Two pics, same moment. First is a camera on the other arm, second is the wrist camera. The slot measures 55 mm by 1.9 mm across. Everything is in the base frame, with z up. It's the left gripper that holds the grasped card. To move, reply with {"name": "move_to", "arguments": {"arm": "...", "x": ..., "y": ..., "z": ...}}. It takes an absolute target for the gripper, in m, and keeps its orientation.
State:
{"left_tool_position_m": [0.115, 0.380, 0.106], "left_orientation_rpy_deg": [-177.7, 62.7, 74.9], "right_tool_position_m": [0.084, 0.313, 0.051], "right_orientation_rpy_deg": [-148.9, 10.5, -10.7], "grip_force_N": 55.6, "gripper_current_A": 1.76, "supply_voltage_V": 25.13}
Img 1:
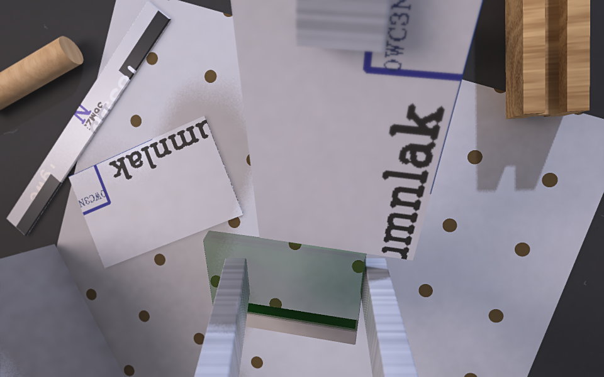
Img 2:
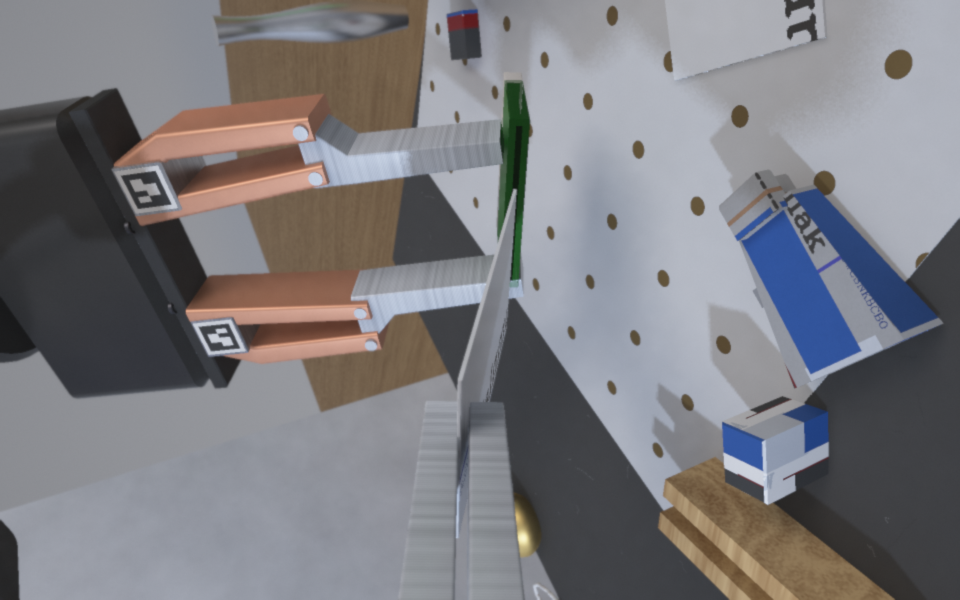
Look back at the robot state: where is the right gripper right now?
[0.084, 0.313, 0.051]
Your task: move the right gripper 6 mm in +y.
{"name": "move_to", "arguments": {"arm": "right", "x": 0.084, "y": 0.319, "z": 0.051}}
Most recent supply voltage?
25.13 V
